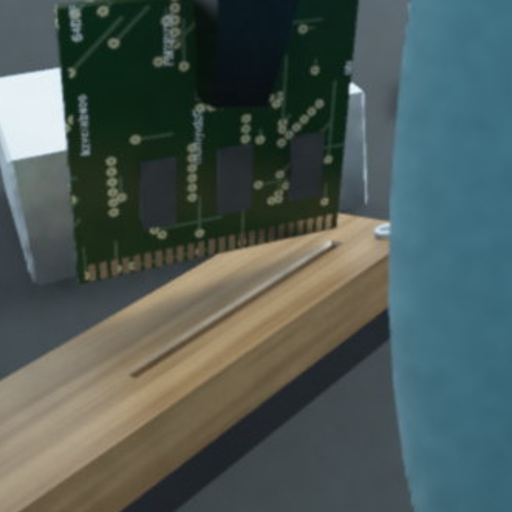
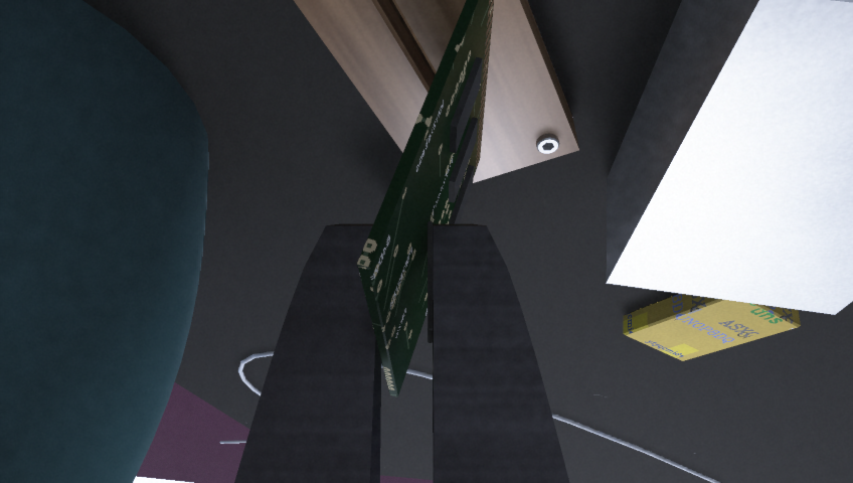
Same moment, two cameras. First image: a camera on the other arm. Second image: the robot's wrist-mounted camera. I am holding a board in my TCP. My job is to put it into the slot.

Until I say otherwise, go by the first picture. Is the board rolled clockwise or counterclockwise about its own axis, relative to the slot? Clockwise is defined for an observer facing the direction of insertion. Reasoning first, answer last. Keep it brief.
Across its leading end, its midline runs from (81, 281) to (332, 227)
Matched to the slot, that would run from (108, 316) to (301, 200)
So it's rolled about 25° clockwise
Answer: clockwise
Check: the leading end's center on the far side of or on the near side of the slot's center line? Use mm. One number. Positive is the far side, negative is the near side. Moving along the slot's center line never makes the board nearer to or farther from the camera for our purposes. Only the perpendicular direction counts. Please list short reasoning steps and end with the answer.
The first picture: leading end at (214, 253), slot at (244, 301)
The second picture: leading end at (483, 72), slot at (416, 55)
Let g be the gap along the axis, d the offset away from the first picture's camera, and s the offset to the right in the first picture
s ≈ -3.3 mm
In the first picture it looks 10.2 mm out along the axis: 0.9 g + 0.43 d = 10.2
In the second picture it looks 11.9 mm across the axis (right is positive): 0.98 d - 0.21 s = 11.9
Solving: g = 5.9 mm, d = 11.4 mm
Answer: 11.4
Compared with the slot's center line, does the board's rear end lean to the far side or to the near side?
near side
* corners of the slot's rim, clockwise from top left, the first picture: (127, 372), (330, 241), (339, 243), (136, 375)
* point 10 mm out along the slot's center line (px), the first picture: (232, 251)
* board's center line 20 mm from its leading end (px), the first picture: (215, 164)
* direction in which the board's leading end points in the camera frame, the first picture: [-0.10, 0.84, 0.54]
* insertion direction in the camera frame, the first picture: [0.16, 0.93, 0.33]
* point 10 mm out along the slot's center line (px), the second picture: (416, 92)
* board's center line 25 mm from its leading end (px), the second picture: (441, 186)
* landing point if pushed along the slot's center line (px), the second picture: (481, 51)
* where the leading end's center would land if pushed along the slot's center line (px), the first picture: (220, 280)
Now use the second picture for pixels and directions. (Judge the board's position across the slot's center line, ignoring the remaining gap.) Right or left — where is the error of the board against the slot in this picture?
Right
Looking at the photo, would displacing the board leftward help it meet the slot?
Yes
